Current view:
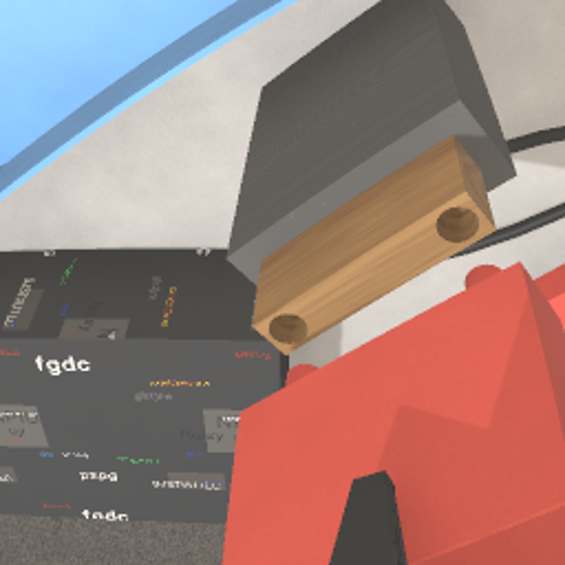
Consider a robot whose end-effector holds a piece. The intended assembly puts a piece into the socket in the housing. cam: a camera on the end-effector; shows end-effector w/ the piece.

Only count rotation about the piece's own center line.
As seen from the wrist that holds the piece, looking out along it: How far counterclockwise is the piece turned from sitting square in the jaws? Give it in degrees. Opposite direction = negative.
11
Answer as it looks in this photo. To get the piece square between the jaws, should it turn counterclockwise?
No
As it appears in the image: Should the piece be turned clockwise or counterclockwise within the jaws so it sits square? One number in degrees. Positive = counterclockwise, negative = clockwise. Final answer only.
-11
